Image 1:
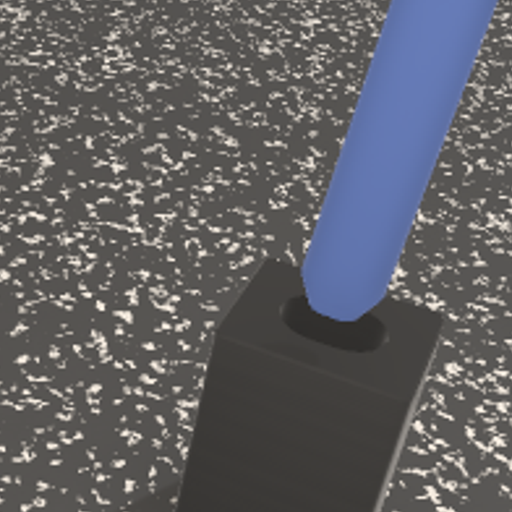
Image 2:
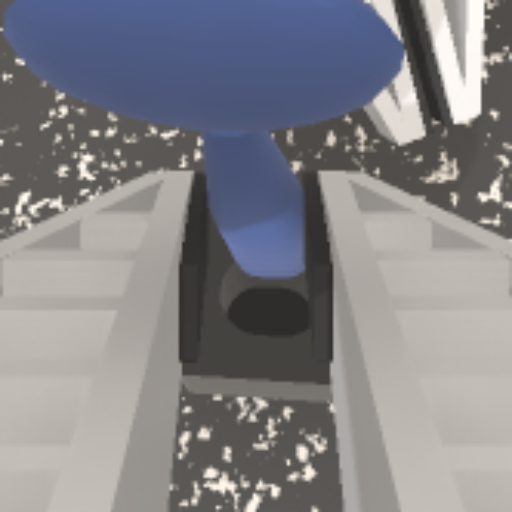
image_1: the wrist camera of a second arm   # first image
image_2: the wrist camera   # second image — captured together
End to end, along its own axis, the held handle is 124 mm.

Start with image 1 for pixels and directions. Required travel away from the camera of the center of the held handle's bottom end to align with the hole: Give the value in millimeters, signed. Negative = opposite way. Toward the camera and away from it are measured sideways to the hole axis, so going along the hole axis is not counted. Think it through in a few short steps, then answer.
Lower end at [333, 308], hole at [333, 322]
Gap along the axis ≈ 4.9 mm
Pushed straight in, it lands at [324, 341]
Its miss has a component of 20.1 px toward the camera
Scale that way ≈ 4.22 px/mm
Offset = 20.1 / 4.22 = 4.8 mm
Final answer: 4.8

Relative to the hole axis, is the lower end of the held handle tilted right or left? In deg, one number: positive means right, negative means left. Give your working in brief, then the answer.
Lower end at [333, 308]
30 mm back along its center line: [412, 87]
If it were straight, that would be at [397, 84]
The difference has a component of 15.8 px right
At about 9.27 px/mm, that's 15.8 / 9.27 = 1.7 mm
Its top leans asin(1.7 / 30) = 3° that way, so its lower end points left
Final answer: -3

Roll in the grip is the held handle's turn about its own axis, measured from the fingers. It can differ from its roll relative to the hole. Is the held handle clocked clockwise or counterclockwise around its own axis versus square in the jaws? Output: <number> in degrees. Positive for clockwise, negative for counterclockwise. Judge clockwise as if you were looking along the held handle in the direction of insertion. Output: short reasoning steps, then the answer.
Across its lower end, its midline runs from [309, 299] to [357, 317]
Square in the fingers, that would run from [309, 300] to [357, 317]
So it's rolled about 2° clockwise
Final answer: 2

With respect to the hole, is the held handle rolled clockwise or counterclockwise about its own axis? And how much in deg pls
Counterclockwise, 1 degree

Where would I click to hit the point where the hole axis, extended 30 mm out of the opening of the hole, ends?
[394, 109]

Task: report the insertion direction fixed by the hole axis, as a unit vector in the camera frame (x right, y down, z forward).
[-0.11, 0.81, 0.58]

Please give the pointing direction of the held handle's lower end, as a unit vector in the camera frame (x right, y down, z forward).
[-0.16, 0.80, 0.58]

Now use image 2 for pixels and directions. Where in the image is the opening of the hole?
[272, 294]

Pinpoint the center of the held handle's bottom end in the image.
[274, 253]

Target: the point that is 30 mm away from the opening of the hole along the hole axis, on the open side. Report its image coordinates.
[274, 262]

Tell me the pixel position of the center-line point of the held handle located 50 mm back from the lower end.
[251, 186]

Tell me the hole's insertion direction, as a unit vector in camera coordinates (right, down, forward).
[0.00, 0.32, 0.95]

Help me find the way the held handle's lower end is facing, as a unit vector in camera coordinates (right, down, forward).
[0.06, 0.31, 0.95]

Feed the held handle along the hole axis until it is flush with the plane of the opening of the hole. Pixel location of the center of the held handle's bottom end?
[274, 258]

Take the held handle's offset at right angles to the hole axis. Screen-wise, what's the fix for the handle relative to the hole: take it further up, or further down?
Take it further down on the screen.

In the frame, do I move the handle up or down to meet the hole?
down

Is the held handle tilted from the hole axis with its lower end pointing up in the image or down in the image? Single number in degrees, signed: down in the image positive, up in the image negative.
-1
